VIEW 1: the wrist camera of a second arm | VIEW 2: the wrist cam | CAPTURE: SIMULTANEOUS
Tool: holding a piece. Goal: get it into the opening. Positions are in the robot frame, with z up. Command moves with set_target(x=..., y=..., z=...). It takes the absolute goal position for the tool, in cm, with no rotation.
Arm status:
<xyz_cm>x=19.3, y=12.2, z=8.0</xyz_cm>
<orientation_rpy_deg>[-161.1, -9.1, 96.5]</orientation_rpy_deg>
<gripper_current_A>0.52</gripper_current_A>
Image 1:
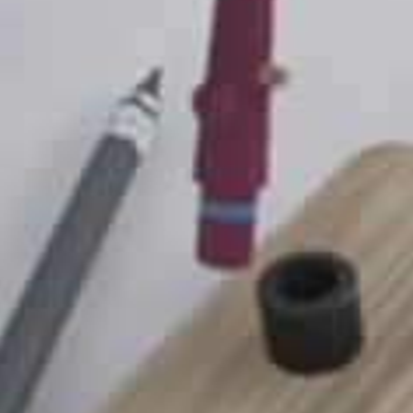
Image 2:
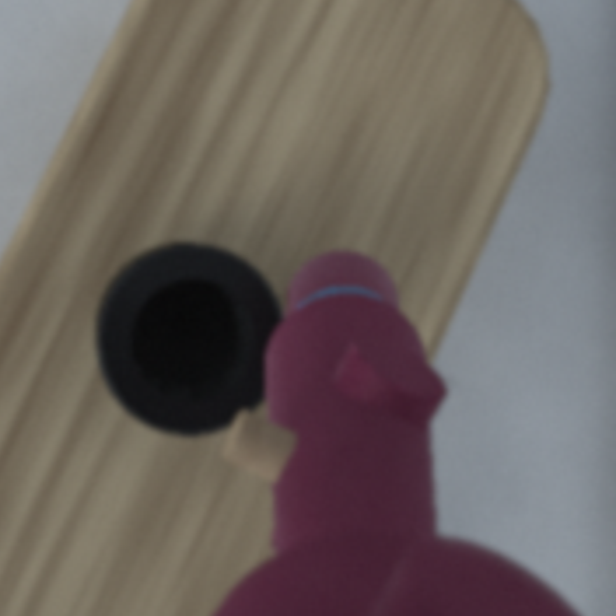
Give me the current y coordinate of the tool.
12.2
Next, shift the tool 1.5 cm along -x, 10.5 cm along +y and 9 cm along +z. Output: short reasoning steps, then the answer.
Now at x=19.3, y=12.2, z=8.0
Move by x=-1.5, y=10.5, z=9.0
x: 19.3 - 1.5 = 17.8
y: 12.2 + 10.5 = 22.7
z: 8.0 + 9.0 = 17.0
=> set_target(x=17.8, y=22.7, z=17.0)
